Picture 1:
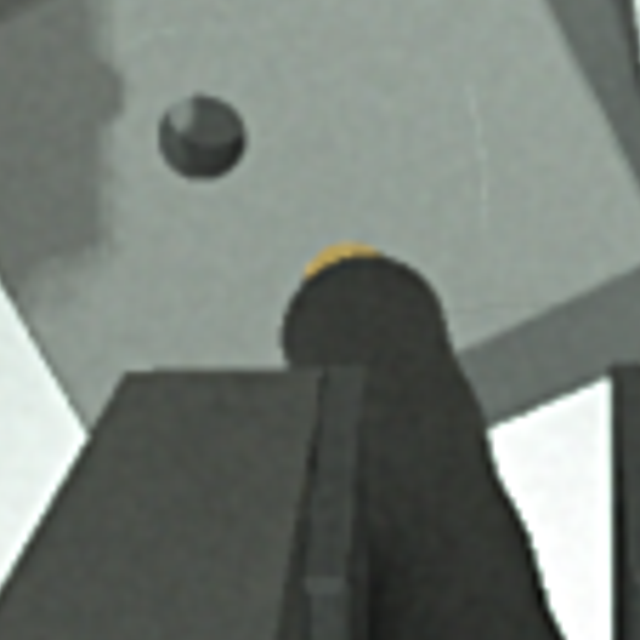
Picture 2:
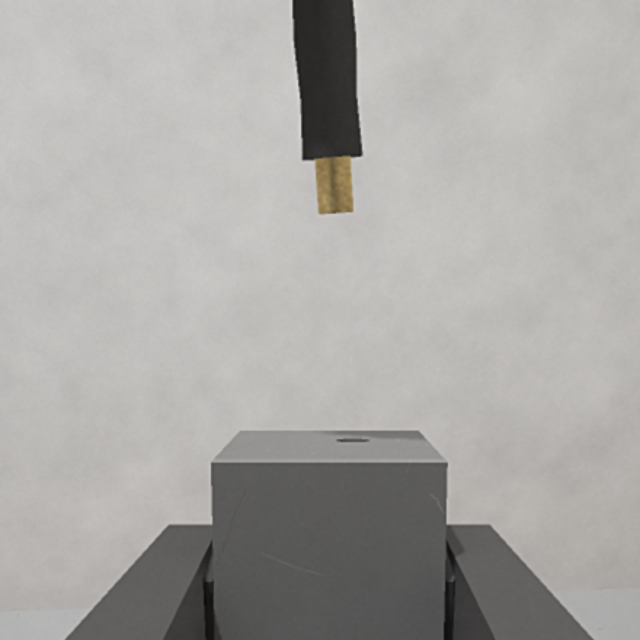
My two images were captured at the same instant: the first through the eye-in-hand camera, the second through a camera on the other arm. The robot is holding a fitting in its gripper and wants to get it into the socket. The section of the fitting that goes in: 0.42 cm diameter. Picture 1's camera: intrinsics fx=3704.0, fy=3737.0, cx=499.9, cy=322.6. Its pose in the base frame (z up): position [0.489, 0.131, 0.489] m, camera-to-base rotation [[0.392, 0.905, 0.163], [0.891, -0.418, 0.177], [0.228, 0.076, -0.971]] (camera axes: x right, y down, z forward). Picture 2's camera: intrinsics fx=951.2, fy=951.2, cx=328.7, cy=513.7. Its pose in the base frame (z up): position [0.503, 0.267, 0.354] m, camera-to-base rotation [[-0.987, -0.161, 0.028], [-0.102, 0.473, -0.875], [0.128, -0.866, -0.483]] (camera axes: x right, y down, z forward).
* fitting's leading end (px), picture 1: [348, 286]
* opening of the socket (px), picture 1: [201, 138]
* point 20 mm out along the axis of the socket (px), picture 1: [171, 267]
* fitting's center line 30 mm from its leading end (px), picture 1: [439, 564]
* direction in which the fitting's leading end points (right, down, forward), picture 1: [-0.15, -0.34, 0.93]
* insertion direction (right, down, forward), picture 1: [-0.01, -0.34, 0.94]
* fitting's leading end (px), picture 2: [336, 213]
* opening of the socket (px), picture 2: [352, 440]
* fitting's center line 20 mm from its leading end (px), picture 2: [323, 22]
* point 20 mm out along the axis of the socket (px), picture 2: [353, 282]
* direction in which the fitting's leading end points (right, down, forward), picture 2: [0.07, 0.95, 0.31]
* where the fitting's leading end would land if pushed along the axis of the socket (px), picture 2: [335, 447]
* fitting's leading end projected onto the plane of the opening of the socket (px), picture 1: [366, 107]
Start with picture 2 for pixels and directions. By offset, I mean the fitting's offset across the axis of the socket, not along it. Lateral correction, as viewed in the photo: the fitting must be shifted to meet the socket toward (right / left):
Right
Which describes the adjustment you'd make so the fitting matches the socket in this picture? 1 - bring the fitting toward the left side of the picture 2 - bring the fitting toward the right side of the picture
2
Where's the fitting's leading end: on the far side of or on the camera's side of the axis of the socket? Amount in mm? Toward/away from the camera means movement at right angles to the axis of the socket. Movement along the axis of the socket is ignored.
camera's side, 8.2 mm
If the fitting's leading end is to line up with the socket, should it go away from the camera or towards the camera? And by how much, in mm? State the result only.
away, 8.2 mm
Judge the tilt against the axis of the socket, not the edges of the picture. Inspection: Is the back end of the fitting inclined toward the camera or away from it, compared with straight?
The back end is inclined 7° toward the camera.
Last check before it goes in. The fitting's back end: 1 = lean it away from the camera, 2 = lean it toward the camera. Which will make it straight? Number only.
1
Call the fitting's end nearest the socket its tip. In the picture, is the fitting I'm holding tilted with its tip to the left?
No
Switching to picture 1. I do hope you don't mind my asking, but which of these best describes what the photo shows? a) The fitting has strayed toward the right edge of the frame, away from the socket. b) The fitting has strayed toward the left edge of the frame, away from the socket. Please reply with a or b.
a
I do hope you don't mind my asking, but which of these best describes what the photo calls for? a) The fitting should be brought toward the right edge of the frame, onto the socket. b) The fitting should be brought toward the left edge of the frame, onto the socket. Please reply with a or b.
b
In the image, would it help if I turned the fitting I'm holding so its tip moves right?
Yes
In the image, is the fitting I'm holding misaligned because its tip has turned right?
No
